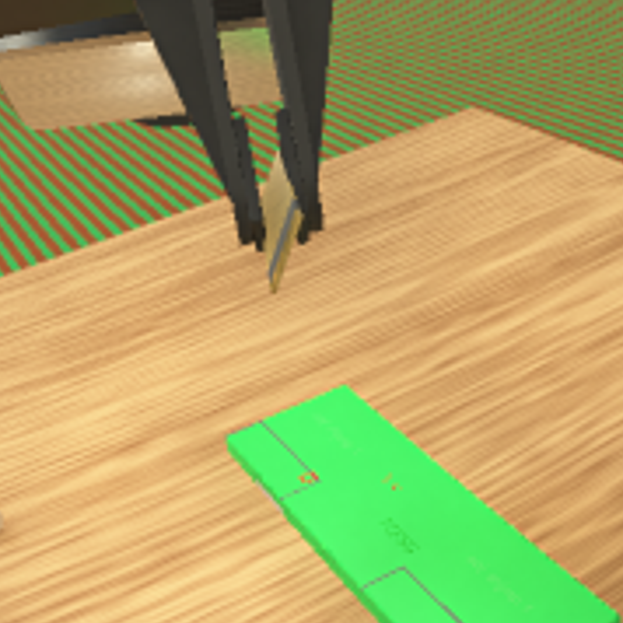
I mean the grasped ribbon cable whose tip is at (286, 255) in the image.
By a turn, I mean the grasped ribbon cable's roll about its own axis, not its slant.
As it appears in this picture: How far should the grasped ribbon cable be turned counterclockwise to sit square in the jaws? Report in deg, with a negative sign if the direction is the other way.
27.8
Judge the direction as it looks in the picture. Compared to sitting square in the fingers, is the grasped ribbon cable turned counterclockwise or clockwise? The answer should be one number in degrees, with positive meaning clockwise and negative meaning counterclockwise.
27.8
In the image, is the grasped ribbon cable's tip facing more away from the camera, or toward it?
Toward
